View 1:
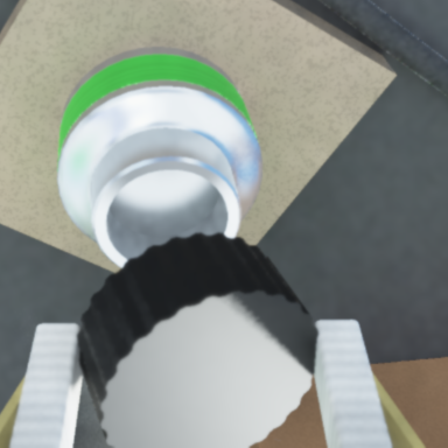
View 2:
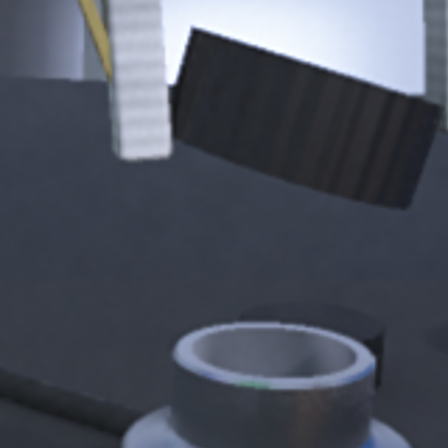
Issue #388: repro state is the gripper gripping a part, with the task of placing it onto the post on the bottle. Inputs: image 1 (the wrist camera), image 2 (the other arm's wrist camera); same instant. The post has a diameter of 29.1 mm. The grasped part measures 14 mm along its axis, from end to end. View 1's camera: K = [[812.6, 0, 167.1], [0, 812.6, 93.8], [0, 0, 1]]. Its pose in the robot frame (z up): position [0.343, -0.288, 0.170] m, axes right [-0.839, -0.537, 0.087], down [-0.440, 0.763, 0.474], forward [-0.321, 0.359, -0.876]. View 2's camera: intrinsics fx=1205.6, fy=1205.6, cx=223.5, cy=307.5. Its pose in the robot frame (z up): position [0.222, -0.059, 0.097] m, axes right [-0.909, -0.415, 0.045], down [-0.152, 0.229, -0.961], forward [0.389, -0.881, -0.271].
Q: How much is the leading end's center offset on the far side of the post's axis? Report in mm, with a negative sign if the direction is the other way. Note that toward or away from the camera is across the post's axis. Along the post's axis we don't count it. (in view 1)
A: 0.3
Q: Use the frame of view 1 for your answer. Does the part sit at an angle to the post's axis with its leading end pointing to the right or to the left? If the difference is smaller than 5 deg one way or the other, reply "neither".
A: left
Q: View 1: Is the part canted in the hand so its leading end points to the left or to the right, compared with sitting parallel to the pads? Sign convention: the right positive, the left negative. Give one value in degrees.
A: -21
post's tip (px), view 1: [167, 221]
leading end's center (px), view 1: [181, 321]
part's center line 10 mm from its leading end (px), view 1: [204, 365]
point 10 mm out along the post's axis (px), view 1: [172, 255]
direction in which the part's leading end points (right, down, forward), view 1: [-0.34, -0.44, 0.83]
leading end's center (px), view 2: [285, 166]
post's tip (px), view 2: [274, 351]
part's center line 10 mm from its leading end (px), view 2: [308, 96]
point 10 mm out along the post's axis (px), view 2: [278, 283]
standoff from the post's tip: 26.6 mm
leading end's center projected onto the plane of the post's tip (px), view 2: [274, 351]
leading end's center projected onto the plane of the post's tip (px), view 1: [167, 222]
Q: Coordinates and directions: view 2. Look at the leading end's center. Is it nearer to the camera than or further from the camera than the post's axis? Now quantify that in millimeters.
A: nearer, 0.2 mm
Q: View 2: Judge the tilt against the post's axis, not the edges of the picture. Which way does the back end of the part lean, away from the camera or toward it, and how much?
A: Away from the camera, 3 degrees.
